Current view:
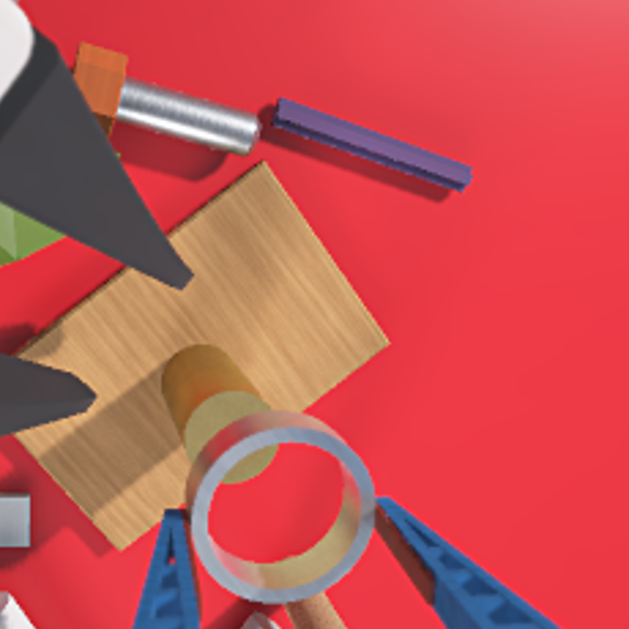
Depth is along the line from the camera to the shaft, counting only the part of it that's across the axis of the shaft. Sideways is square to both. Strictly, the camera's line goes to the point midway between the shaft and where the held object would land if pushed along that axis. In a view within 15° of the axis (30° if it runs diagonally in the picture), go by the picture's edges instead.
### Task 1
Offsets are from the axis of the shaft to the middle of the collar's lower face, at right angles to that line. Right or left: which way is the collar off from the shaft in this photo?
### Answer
It's off to the right.
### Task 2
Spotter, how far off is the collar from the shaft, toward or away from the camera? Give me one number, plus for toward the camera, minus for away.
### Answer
-3.5 mm
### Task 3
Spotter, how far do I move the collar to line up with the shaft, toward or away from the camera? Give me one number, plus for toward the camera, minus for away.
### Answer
+3.5 mm
